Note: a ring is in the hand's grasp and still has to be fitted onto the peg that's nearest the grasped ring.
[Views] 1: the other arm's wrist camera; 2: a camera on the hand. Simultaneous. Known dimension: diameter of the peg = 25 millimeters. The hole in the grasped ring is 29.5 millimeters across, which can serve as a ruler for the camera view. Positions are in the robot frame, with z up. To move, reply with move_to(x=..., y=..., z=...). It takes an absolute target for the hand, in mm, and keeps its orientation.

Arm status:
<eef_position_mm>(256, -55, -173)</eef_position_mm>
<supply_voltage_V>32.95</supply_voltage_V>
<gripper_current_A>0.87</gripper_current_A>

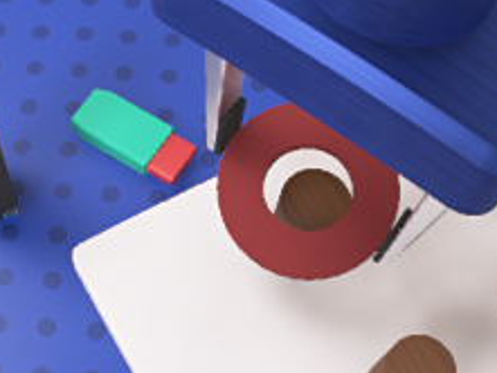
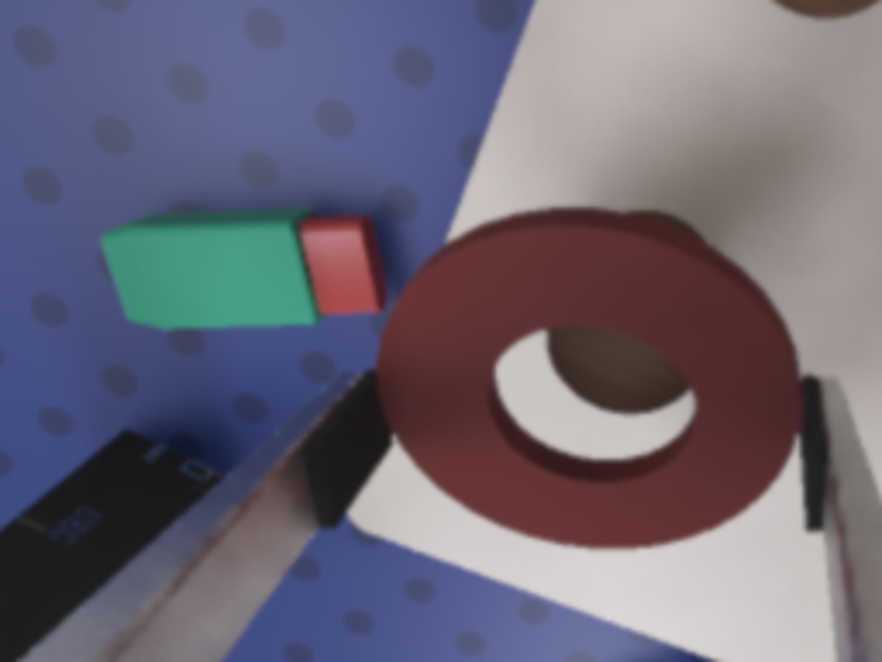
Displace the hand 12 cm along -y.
move_to(x=256, y=-175, z=-173)

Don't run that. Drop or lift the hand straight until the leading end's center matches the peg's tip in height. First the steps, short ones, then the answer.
Now at (256, -55, -173)
Move by (0, 0, -9)
x: 256 + 0 = 256
y: -55 + 0 = -55
z: -173 - 9 = -182
Final answer: move_to(x=256, y=-55, z=-182)
